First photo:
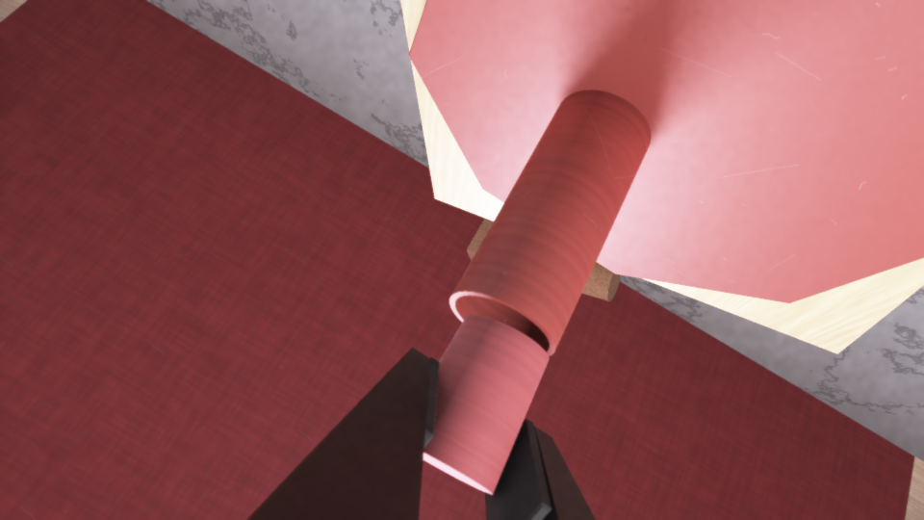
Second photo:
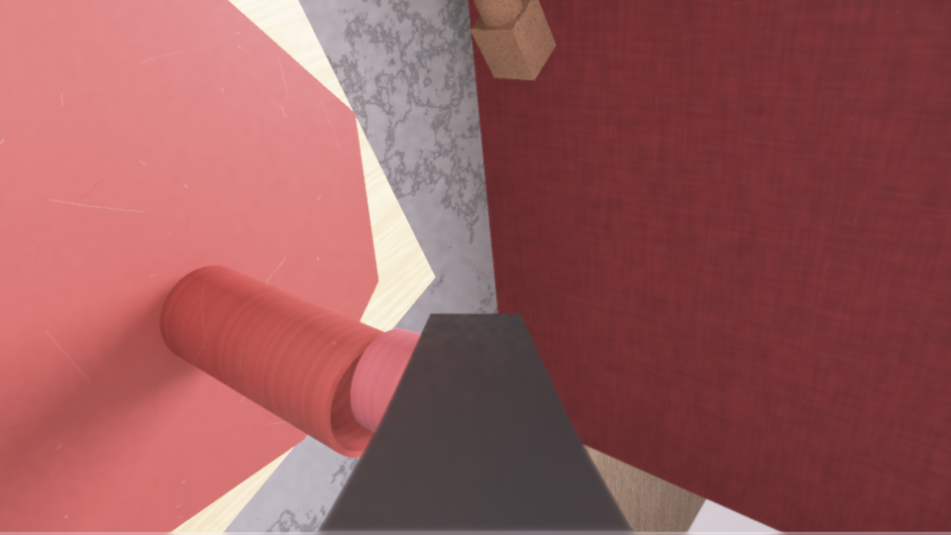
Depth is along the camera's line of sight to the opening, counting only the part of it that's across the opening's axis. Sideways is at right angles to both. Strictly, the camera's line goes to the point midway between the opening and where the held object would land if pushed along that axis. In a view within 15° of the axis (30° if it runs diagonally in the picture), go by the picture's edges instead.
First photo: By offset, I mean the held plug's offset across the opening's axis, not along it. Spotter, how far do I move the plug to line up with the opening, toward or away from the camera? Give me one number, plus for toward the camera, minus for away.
+4 mm
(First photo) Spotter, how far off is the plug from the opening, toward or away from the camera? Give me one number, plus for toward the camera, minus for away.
-4 mm
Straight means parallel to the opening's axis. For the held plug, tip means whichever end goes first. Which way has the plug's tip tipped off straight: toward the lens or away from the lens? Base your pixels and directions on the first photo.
Toward the lens, by 5°.
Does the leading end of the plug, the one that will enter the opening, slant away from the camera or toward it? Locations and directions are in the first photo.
toward
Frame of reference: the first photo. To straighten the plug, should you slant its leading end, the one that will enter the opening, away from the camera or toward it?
away
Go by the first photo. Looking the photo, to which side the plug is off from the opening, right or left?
Right
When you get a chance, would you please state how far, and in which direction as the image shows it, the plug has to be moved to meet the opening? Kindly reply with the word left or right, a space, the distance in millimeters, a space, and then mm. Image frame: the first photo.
left 2 mm
